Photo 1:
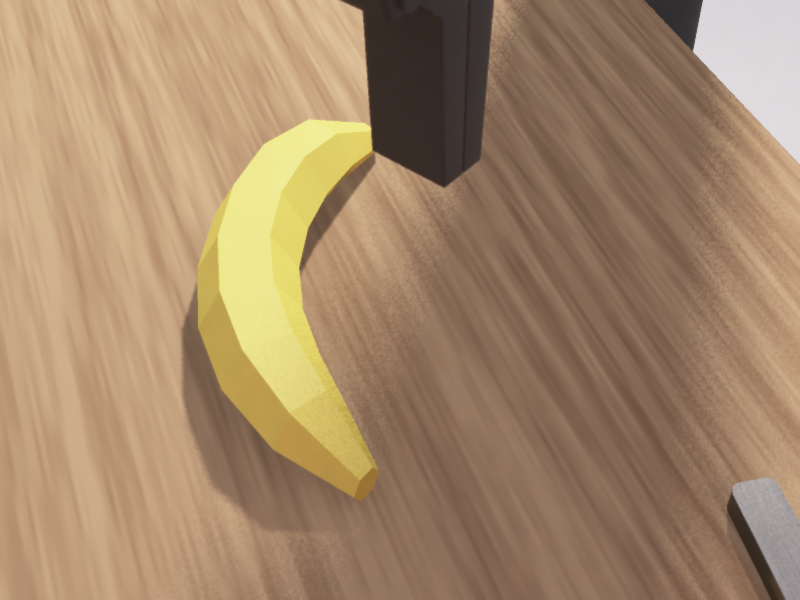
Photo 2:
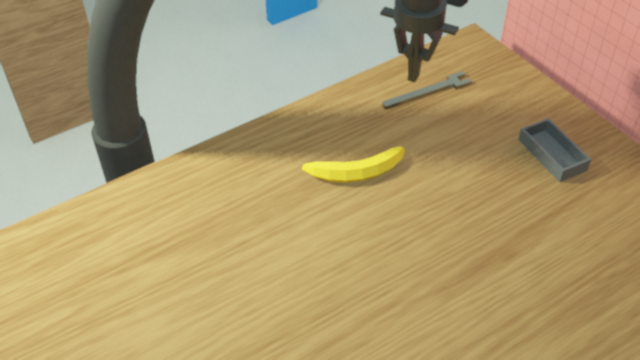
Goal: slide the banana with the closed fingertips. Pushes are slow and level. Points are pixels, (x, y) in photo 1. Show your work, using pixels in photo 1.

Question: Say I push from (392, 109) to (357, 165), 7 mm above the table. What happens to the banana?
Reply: Center of mass: (276, 270)
Looking along the push, its line passes 1 mm left of the center of mass.
That leaves almost no lever to turn it.
Answer: It slides along with almost no turn.
